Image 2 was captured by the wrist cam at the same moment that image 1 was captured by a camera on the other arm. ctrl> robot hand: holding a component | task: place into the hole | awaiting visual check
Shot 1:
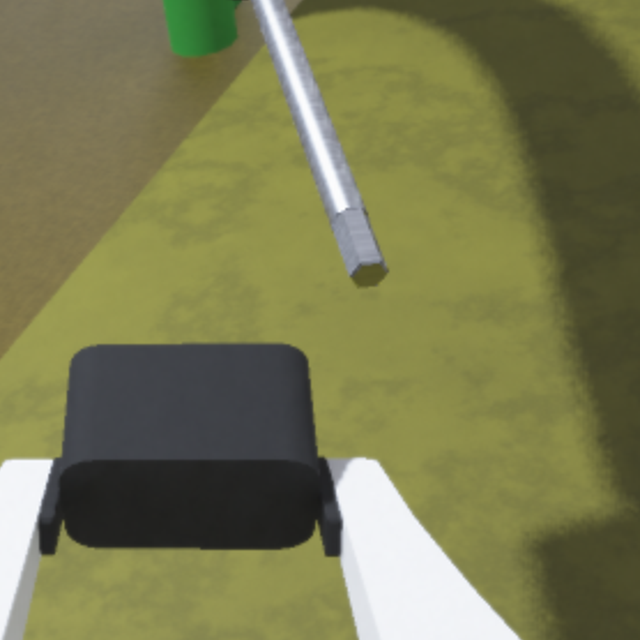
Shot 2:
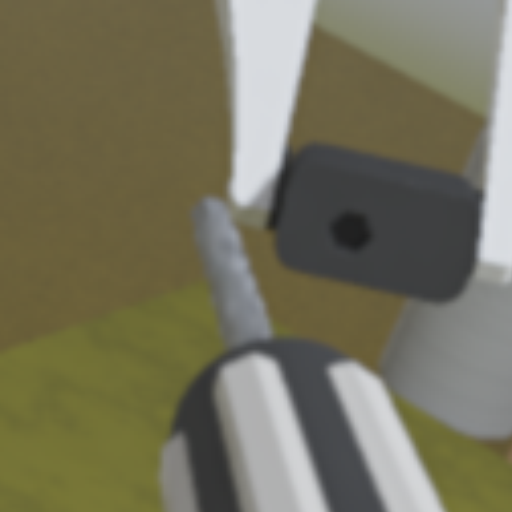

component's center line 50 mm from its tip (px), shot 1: (286, 52)
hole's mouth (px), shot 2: (349, 233)
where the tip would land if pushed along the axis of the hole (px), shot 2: (217, 188)
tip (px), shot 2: (209, 215)
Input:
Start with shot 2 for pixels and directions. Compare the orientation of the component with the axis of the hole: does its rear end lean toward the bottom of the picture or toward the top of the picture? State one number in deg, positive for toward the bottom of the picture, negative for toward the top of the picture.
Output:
1.8
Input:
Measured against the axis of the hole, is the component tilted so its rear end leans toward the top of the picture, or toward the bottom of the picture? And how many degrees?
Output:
down, 1.8°
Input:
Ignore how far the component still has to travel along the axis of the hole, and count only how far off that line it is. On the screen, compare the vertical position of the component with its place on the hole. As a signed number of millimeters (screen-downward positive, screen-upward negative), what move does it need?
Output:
+6 mm
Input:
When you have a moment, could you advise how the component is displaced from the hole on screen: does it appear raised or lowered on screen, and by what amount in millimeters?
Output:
Raised, 6 mm
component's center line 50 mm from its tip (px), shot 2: (245, 331)
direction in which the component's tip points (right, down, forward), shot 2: [-0.08, -0.40, 0.91]
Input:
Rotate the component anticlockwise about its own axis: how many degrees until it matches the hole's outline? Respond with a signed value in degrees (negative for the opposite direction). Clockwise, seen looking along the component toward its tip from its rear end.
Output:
1.3
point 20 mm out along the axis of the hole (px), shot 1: (218, 273)
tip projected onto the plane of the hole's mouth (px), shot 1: (387, 381)
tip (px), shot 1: (369, 275)
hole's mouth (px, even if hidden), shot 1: (221, 394)
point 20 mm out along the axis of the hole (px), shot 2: (349, 267)
